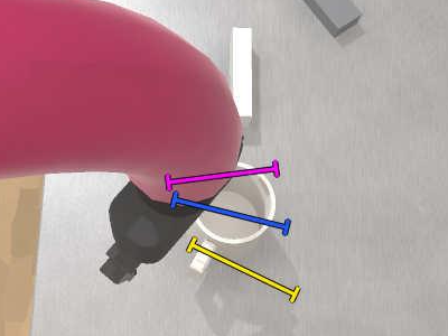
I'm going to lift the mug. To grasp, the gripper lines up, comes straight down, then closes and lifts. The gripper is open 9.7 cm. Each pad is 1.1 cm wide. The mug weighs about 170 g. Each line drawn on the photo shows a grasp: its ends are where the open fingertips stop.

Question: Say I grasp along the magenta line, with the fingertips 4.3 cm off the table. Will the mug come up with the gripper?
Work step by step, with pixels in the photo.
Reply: Open fingertips: (168, 182) and (276, 168)
Way in: clear.
The fingers overlap it by 3.4 cm from their tips.
They only catch its edge, so the first finger pushes it aside.
Answer: No.
